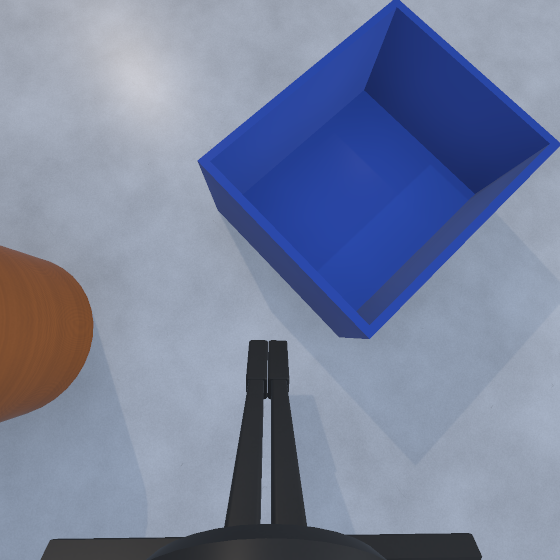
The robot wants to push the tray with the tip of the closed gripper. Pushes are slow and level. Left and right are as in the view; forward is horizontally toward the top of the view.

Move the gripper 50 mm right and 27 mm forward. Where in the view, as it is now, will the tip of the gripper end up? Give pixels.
(363, 297)

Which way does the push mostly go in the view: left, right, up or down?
right

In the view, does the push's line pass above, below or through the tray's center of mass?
Below it

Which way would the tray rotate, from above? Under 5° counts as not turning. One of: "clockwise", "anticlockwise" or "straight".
anticlockwise

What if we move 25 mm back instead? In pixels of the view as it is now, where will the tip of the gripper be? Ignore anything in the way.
(267, 402)

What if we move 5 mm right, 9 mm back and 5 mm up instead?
(278, 370)

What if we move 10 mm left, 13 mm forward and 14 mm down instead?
(250, 324)
